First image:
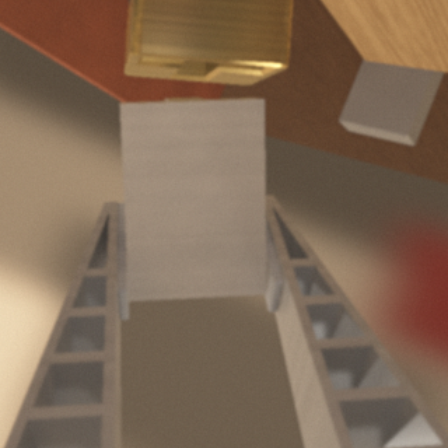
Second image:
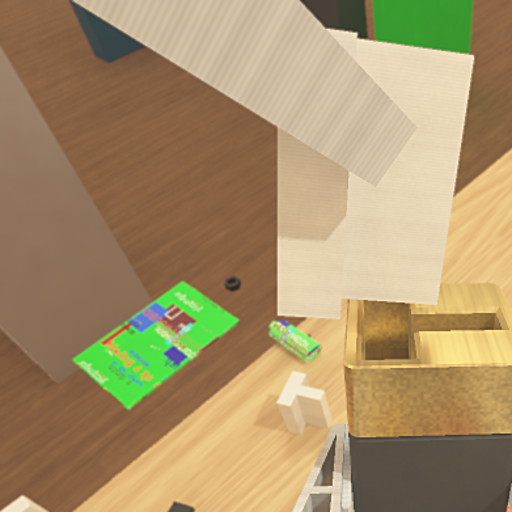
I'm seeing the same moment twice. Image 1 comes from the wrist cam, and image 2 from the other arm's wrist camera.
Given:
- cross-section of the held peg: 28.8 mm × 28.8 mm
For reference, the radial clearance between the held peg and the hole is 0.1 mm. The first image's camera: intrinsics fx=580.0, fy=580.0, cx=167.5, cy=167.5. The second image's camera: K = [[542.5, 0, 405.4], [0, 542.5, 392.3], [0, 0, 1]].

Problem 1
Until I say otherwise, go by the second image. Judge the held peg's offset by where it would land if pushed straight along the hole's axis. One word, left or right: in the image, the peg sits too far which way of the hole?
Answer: left
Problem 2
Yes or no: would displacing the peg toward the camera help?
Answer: No
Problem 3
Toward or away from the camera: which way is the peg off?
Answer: Toward the camera
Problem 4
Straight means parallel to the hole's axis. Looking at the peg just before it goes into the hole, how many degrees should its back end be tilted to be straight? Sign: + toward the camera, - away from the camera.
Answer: +7°
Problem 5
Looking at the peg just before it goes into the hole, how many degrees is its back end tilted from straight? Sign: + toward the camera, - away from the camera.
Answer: -7°
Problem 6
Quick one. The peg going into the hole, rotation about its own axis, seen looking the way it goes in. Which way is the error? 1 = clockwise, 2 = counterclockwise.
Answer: 2
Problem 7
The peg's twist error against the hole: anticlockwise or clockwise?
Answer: The twist error is anticlockwise.
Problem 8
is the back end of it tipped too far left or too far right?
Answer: right
